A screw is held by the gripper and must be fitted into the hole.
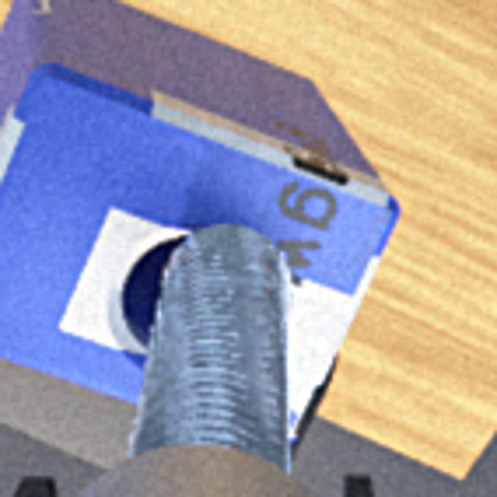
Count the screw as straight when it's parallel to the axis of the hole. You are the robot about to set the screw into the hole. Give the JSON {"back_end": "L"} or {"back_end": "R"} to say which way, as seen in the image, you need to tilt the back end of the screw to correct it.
{"back_end": "R"}

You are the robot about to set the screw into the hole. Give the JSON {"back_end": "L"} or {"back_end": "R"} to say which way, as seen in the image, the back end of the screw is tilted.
{"back_end": "L"}

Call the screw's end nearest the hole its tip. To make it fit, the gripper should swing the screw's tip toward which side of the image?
Left

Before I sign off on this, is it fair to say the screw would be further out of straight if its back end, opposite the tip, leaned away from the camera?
No

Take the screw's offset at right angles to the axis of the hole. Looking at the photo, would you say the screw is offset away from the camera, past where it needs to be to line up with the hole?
No

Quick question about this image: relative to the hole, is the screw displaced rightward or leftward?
It's displaced rightward.
